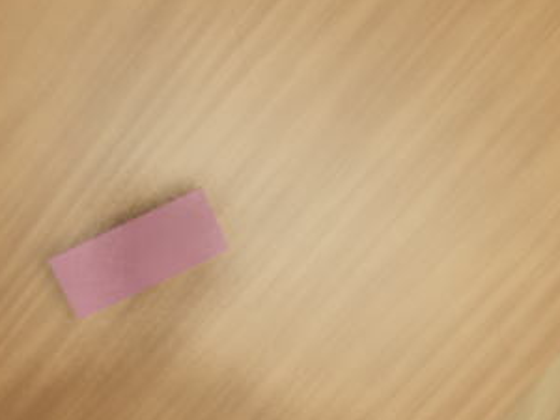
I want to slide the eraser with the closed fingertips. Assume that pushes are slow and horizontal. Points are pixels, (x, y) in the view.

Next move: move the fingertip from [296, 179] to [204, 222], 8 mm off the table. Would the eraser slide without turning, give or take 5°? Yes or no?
Yes
